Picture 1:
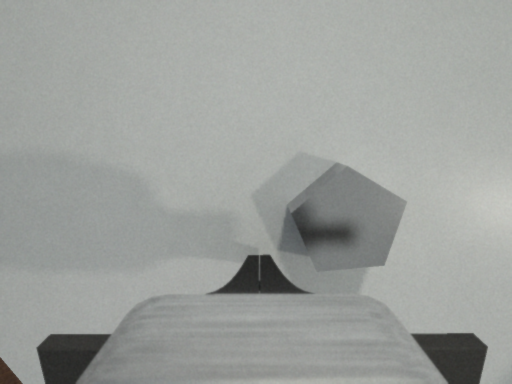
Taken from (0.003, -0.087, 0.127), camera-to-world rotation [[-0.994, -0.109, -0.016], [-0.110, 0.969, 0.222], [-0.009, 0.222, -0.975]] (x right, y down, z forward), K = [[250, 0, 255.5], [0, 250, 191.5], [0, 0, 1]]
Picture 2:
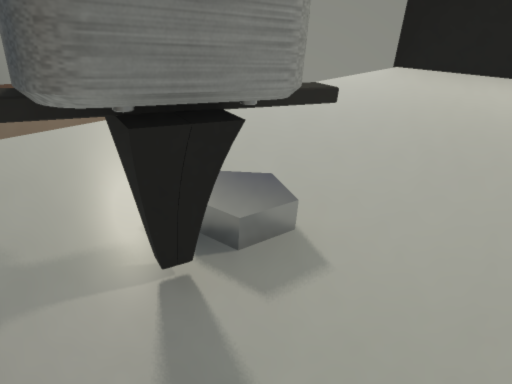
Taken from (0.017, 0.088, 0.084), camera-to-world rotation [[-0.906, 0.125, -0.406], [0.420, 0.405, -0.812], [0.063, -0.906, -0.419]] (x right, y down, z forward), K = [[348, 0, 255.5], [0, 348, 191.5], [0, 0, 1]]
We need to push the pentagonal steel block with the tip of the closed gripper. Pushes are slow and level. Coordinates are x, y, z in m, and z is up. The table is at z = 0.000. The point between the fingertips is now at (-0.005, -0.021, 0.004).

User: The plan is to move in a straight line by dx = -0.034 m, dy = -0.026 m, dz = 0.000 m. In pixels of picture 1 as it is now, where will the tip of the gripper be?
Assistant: (330, 222)

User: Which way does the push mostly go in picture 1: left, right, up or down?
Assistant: right

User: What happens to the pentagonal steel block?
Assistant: It slides along with almost no turn.

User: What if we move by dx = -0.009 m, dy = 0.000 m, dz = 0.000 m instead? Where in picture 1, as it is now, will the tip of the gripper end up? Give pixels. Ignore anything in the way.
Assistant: (275, 263)

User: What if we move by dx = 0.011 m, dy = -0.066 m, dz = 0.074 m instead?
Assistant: (240, 133)

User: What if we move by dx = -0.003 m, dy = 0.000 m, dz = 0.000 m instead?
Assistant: (265, 262)

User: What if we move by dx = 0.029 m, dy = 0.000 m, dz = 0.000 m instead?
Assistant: (206, 255)
